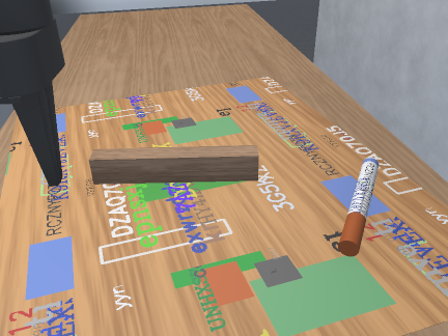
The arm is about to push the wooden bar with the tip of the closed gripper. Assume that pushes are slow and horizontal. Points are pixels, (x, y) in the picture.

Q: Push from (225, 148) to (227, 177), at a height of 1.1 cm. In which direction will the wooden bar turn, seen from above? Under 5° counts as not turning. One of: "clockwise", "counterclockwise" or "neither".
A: clockwise

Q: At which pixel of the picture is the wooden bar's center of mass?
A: (174, 164)

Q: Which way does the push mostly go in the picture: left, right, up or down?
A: down
